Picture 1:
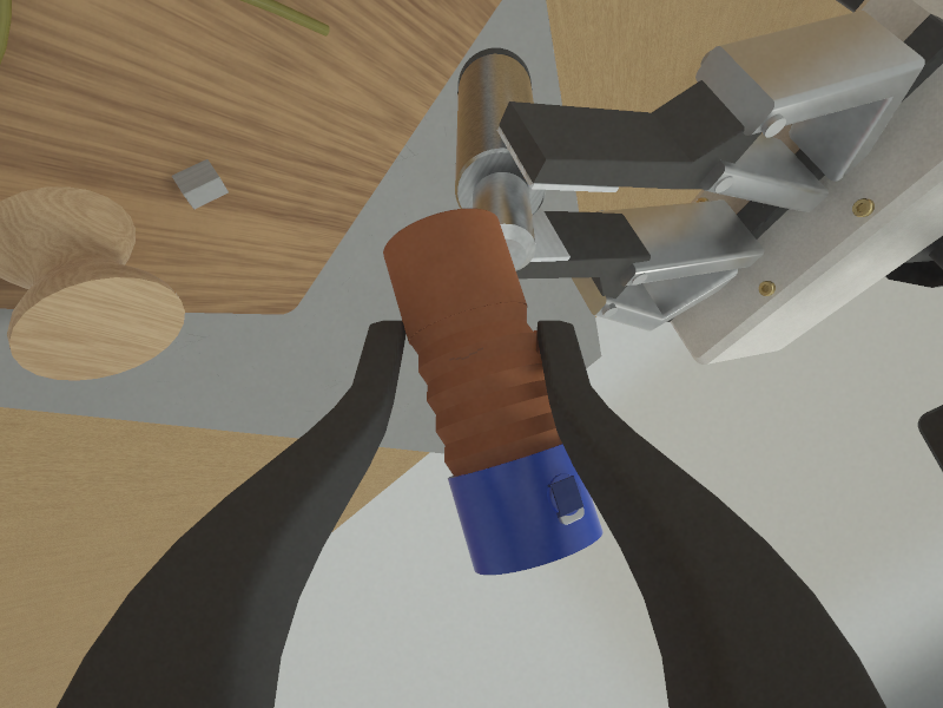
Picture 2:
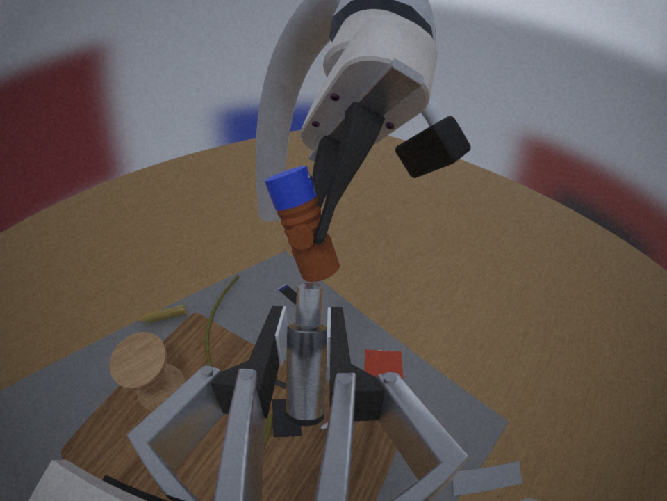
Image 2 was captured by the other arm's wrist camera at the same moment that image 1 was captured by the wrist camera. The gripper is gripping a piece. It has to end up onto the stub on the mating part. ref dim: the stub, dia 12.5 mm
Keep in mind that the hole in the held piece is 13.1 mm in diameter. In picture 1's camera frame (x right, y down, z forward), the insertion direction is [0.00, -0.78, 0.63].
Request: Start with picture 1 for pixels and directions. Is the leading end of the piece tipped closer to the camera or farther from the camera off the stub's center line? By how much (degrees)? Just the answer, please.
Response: closer, 29°
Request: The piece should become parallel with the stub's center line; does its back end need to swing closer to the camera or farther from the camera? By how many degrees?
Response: closer, 29°
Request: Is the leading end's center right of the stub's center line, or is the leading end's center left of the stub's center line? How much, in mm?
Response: left, 11.7 mm
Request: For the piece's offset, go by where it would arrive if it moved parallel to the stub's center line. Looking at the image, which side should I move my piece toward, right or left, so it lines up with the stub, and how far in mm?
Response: Right, 11.7 mm
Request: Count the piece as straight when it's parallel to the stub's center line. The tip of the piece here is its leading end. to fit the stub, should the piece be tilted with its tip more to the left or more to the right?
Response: right
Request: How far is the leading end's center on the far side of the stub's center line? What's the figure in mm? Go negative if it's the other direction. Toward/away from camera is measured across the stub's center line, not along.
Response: -9.1
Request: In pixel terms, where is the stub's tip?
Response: (504, 256)
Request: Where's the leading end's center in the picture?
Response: (441, 238)
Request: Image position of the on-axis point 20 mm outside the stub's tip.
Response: (509, 332)
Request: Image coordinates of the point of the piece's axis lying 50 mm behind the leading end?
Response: (529, 520)
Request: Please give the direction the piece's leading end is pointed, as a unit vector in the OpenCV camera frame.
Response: [-0.29, -0.94, 0.17]
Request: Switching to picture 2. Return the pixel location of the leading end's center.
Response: (320, 270)
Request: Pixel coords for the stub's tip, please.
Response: (309, 283)
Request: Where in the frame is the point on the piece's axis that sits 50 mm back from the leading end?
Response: (288, 181)
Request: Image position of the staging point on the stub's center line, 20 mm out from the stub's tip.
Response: (312, 242)
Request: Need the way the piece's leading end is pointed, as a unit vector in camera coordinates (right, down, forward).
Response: [0.29, 0.87, 0.40]
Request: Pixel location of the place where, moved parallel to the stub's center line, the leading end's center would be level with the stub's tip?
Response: (320, 281)
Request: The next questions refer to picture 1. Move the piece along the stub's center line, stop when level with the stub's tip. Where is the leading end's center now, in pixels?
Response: (442, 218)
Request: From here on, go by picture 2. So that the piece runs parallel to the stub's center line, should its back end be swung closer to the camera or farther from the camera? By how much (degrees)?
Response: farther, 26°
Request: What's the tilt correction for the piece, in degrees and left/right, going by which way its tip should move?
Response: 21° left
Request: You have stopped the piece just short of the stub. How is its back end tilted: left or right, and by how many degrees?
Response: Left, 21°
